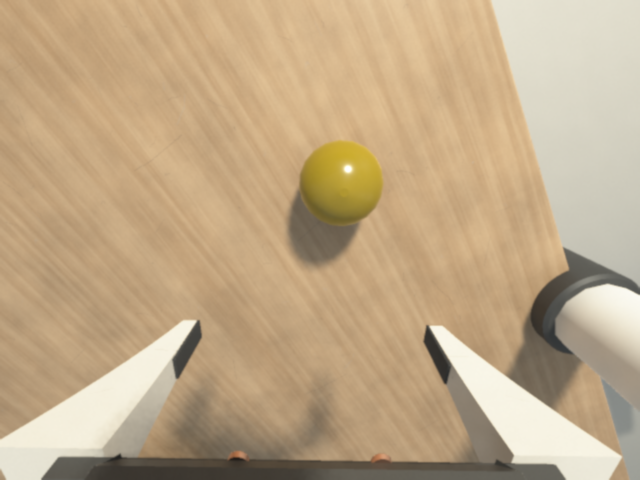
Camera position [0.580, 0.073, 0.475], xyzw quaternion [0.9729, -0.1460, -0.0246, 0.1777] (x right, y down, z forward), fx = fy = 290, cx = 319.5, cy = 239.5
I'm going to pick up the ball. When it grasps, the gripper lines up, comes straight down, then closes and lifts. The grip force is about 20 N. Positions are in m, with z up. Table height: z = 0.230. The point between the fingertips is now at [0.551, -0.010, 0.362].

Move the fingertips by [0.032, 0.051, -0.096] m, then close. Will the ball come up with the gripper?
Yes

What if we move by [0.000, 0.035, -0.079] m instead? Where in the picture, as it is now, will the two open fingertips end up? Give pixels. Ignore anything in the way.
[223, 213] and [376, 217]

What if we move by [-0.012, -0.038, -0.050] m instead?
[238, 330] and [392, 334]

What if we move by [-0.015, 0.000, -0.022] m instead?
[190, 309] and [383, 313]

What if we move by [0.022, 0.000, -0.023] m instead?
[255, 290] and [451, 295]
